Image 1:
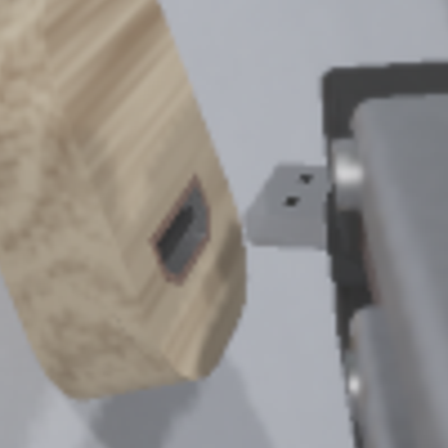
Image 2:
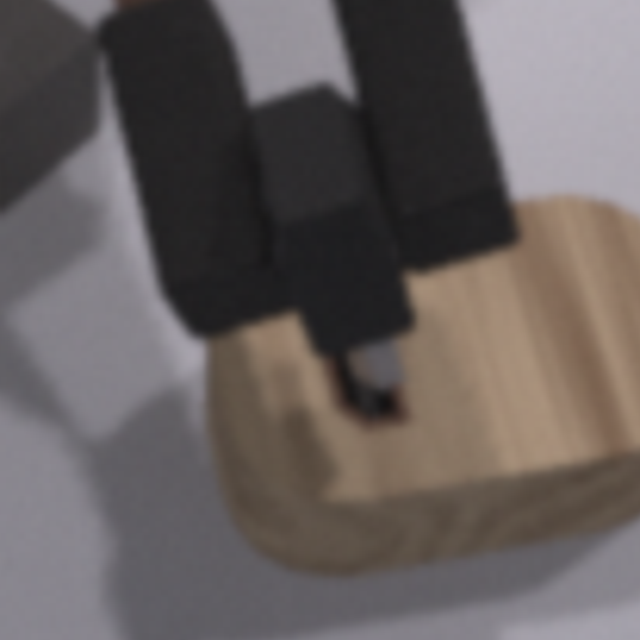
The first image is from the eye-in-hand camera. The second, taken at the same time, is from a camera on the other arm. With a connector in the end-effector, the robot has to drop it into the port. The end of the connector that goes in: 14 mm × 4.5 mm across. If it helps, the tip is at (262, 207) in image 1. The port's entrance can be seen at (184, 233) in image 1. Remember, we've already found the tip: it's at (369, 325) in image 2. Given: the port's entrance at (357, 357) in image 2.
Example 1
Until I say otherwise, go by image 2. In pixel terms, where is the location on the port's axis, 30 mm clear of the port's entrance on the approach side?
(380, 155)
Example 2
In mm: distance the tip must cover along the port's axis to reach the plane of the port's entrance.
8.6 mm
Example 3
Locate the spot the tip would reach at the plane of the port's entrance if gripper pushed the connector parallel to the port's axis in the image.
(363, 379)
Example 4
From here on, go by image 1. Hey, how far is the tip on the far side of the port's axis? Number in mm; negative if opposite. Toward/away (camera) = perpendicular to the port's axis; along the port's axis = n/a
2.4
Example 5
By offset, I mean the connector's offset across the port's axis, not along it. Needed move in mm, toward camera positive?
2.4 mm
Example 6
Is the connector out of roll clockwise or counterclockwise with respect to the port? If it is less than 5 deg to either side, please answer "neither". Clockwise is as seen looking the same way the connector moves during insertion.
neither
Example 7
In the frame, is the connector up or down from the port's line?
It's up from the line in the frame.
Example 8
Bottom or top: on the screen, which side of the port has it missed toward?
top
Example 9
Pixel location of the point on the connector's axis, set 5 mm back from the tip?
(306, 209)
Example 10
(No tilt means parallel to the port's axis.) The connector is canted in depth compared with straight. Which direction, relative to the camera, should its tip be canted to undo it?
Away from the camera
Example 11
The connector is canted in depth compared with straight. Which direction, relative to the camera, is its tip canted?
Toward the camera
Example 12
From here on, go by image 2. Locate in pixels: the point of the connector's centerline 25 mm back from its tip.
(312, 172)
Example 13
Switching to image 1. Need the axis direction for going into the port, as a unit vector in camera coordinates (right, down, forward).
[-0.90, 0.29, 0.34]
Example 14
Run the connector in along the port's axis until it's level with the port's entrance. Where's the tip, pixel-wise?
(191, 223)
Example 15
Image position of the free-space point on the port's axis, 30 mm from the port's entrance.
(445, 175)
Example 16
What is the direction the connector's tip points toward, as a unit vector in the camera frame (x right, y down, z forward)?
[-0.96, 0.02, 0.29]
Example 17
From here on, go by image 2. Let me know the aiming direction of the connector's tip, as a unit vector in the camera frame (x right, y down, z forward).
[0.28, 0.36, 0.89]
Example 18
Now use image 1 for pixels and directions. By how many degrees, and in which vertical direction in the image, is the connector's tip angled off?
15° up
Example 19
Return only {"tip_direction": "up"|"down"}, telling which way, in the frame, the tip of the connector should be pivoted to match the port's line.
{"tip_direction": "down"}
